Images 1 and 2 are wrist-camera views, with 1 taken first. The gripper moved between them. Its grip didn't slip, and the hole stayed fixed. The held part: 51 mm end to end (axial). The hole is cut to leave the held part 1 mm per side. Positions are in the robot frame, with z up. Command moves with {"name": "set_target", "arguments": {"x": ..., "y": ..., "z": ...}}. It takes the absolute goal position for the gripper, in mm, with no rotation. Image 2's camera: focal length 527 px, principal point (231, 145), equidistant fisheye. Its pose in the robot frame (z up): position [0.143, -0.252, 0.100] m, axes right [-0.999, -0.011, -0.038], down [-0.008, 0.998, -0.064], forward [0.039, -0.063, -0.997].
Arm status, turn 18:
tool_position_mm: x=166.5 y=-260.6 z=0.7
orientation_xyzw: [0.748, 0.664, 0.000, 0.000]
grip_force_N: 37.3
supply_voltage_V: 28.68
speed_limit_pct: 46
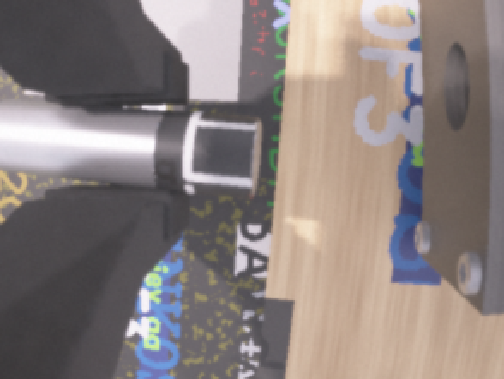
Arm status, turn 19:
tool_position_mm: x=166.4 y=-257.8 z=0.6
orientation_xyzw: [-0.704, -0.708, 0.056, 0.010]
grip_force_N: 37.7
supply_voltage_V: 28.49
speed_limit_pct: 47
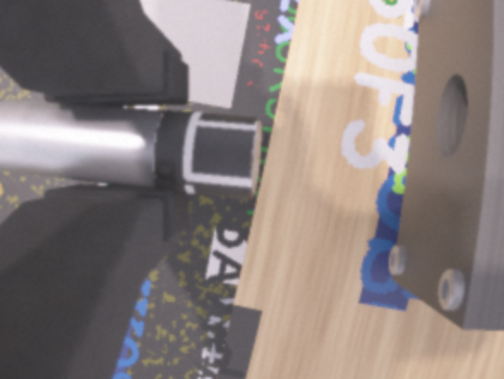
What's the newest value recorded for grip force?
37.7 N
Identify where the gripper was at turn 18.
x=166.5 y=-260.6 z=0.7
